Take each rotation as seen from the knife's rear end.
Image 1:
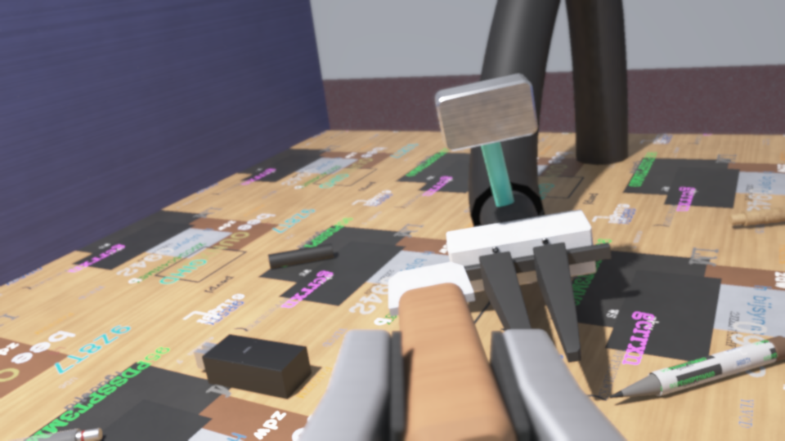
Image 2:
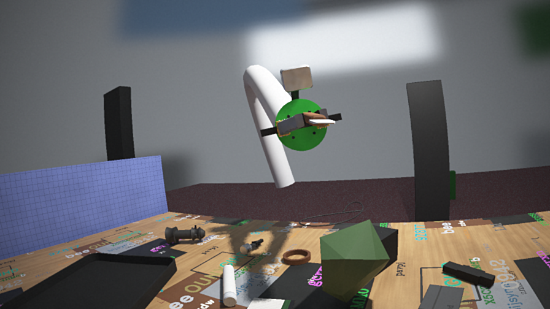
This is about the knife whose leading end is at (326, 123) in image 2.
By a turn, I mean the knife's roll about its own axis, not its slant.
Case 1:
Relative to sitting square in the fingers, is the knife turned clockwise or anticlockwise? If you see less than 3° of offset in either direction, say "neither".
Anticlockwise
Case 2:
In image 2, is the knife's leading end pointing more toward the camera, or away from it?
Toward
